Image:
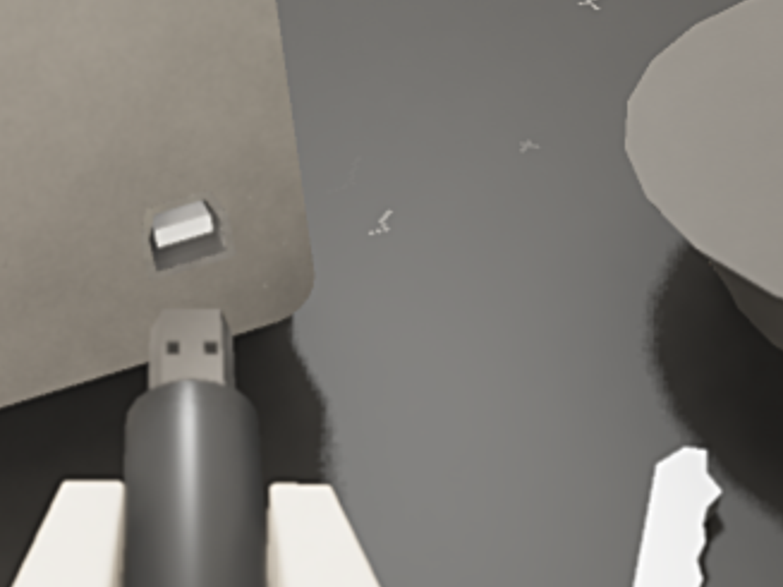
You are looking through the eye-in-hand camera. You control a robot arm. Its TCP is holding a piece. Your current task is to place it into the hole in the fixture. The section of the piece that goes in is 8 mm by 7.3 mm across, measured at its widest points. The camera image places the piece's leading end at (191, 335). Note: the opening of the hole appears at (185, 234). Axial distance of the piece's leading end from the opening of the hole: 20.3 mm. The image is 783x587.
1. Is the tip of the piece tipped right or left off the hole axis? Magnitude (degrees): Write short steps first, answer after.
Tip at (191, 335)
30 mm back along its center line: (194, 582)
If it were straight, that would be at (285, 554)
The difference has a component of 94.7 px left
At about 12.28 px/mm, that's 94.7 / 12.28 = 7.7 mm
Its rear end leans asin(7.7 / 30) = 15° that way, so its tip points right
Final answer: Right, 15°
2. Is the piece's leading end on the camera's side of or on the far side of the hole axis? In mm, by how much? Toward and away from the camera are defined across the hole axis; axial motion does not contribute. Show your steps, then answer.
Tip at (191, 335), hole at (185, 234)
Gap along the axis ≈ 20.3 mm
Pushed straight in, it lands at (144, 227)
Its miss has a component of 23.8 px towards the camera
Scale that way ≈ 7.33 px/mm
Offset = 23.8 / 7.33 = 3.2 mm
Final answer: Camera's side, 3.2 mm
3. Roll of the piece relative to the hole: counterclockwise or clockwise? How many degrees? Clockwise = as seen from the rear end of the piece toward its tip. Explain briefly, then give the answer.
Across its tip, its midline runs from (150, 335) to (231, 335)
Matched to the hole, that would run from (151, 340) to (231, 330)
So it's rolled about 10° clockwise
Final answer: Clockwise, 10°
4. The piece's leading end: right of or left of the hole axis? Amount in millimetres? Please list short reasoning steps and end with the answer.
Tip at (191, 335), hole at (185, 234)
Gap along the axis ≈ 20.3 mm
Pushed straight in, it lands at (144, 227)
Its miss has a component of 34.6 px left
Scale that way ≈ 8.98 px/mm
Offset = 34.6 / 8.98 = 3.9 mm
Final answer: Left, 3.9 mm
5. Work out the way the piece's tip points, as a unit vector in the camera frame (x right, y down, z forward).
[-0.01, -0.67, 0.74]
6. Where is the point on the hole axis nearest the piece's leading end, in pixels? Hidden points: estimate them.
(236, 342)
